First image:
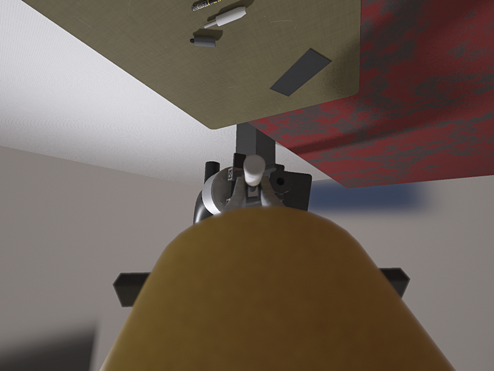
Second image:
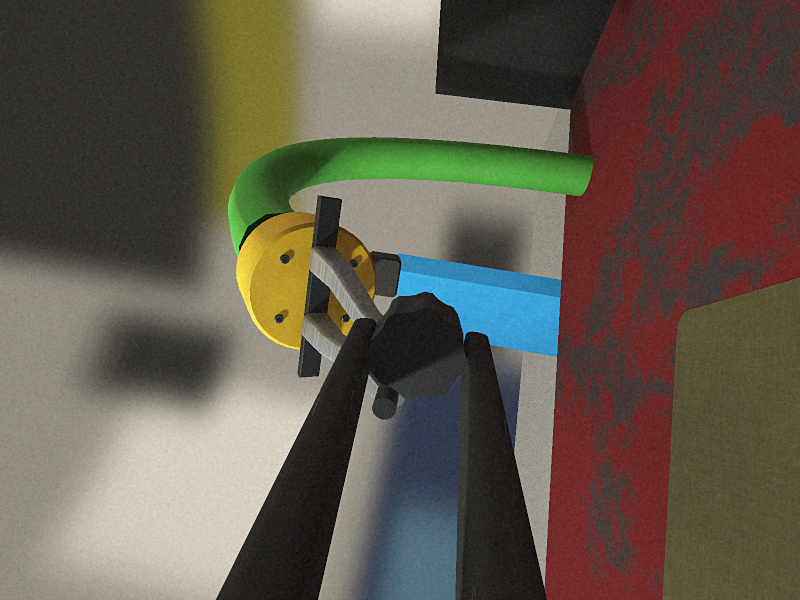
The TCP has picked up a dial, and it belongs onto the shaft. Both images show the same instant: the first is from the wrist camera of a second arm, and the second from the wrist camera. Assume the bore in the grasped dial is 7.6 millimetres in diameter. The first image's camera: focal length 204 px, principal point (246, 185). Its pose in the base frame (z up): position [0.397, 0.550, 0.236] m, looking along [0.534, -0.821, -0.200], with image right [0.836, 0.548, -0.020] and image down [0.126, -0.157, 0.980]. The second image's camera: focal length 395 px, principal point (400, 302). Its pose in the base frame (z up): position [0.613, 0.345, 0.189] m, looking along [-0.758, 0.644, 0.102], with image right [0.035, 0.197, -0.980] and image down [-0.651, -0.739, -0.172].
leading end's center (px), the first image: (280, 181)
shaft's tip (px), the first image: (252, 188)
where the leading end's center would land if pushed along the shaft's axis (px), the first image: (280, 181)
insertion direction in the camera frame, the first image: [-0.01, -0.14, -0.99]
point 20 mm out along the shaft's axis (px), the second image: (374, 449)
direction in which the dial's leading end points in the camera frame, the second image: [0.06, -0.26, 0.96]
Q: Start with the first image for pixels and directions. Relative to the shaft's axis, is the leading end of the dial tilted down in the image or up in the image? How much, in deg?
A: 2° down
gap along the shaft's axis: 0.8 mm
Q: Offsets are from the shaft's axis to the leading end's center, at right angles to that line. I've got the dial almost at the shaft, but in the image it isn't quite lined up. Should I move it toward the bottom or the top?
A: bottom
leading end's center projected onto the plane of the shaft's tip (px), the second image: (419, 331)
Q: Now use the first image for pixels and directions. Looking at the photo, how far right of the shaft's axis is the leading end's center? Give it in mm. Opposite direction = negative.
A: 26.5
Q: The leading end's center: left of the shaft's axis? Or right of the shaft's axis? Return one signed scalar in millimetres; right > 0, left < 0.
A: 26.5
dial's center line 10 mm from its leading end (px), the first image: (279, 182)
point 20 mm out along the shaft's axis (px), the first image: (251, 190)
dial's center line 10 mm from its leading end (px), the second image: (418, 345)
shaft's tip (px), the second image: (384, 408)
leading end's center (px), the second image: (419, 332)
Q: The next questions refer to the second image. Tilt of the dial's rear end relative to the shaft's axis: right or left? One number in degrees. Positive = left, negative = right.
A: -2
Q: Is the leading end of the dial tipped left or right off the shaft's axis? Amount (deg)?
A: 2° left
